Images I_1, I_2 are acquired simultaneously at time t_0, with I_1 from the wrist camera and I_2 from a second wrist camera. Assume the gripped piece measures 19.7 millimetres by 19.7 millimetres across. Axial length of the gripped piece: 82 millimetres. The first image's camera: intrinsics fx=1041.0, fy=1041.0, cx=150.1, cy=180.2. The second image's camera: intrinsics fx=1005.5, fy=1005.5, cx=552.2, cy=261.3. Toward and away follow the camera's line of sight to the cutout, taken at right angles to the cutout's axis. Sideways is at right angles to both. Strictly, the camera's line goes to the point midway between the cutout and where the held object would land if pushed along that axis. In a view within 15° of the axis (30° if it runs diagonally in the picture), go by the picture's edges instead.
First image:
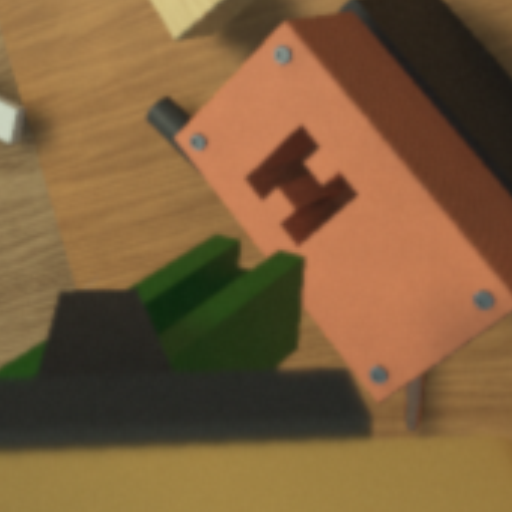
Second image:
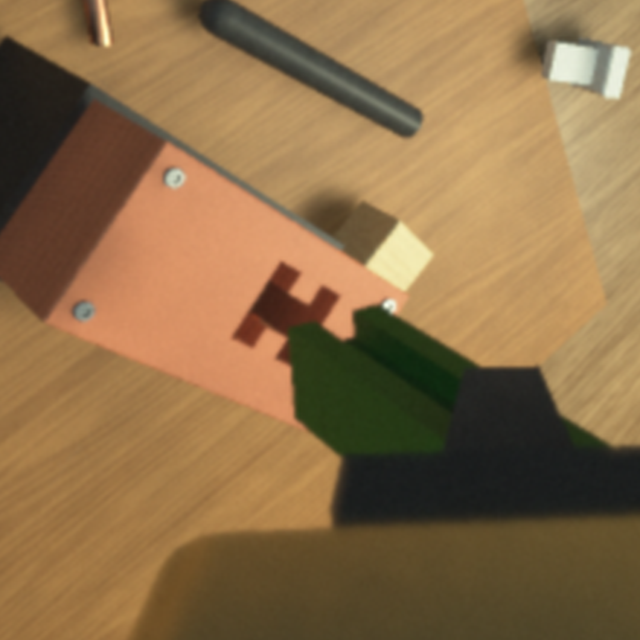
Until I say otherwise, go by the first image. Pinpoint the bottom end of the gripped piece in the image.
(258, 289)
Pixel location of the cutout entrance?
(299, 186)
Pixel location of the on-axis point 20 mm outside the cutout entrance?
(257, 204)
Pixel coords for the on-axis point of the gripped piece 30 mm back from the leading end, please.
(182, 347)
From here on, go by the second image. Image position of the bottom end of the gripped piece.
(333, 358)
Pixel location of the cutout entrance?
(288, 316)
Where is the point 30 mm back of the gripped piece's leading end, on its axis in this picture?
(417, 418)
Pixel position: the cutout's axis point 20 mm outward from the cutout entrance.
(334, 349)
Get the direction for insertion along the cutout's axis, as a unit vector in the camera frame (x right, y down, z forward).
[-0.69, -0.34, 0.64]
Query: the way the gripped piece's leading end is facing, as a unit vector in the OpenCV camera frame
[-0.65, -0.29, 0.70]
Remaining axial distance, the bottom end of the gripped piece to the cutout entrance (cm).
3.96 cm
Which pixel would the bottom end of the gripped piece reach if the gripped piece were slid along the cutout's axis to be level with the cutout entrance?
(237, 288)
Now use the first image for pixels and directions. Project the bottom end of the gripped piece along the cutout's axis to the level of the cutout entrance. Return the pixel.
(343, 241)
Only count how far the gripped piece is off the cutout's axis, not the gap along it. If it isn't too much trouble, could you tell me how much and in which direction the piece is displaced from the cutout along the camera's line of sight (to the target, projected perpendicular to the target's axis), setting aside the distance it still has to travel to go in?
3.6 mm toward the camera
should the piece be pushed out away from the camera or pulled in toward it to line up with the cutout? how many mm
pushed out away from the camera, 3.6 mm
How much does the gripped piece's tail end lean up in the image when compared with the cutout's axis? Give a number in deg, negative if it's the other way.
-5
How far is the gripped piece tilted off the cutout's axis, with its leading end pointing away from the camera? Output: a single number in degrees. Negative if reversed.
0
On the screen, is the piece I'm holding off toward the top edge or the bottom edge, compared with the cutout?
bottom
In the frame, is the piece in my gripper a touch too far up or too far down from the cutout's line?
down
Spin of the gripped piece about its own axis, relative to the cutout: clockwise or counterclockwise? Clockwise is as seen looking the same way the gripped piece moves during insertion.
Counterclockwise
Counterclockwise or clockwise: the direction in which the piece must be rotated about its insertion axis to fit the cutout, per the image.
clockwise
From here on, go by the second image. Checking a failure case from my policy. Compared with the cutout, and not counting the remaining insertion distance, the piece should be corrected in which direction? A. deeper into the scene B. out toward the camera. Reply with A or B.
A
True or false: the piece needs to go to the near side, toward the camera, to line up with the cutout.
False
